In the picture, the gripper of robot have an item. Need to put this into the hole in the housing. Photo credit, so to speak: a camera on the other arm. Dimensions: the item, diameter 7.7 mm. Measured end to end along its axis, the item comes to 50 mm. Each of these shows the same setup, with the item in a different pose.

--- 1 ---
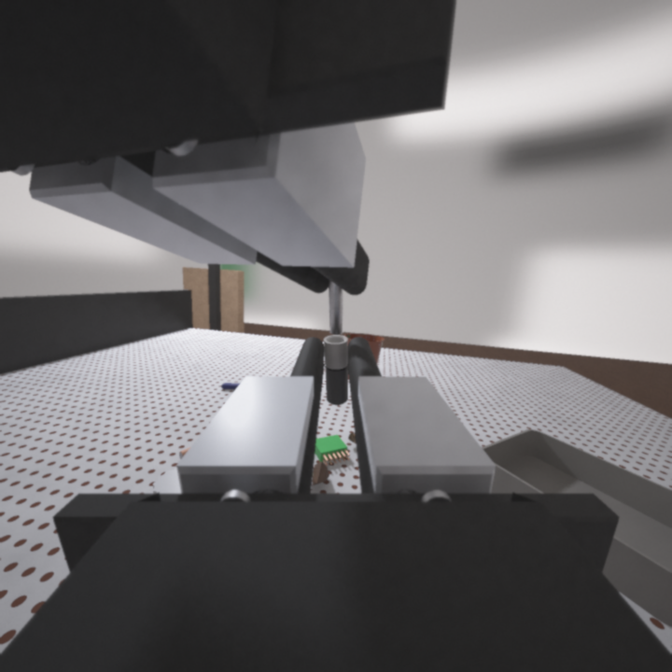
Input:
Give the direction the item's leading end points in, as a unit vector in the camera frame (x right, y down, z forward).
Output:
[0.02, 0.93, 0.37]

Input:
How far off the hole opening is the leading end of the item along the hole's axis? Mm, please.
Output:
4.4 mm

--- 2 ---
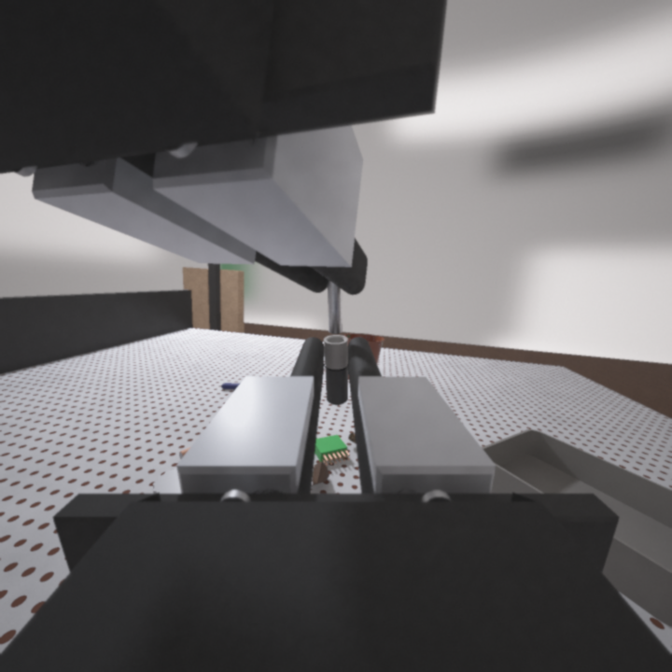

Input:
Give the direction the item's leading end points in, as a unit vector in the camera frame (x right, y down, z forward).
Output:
[0.02, 0.93, 0.37]

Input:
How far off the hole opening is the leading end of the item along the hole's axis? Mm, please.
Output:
4.3 mm

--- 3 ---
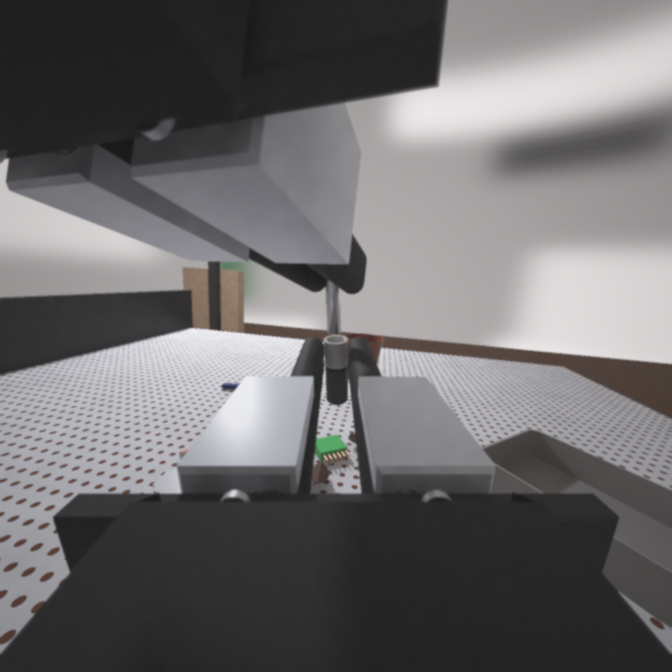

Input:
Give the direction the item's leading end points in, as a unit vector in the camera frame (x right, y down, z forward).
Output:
[0.02, 0.93, 0.37]

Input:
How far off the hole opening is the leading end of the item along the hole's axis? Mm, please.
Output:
5.5 mm
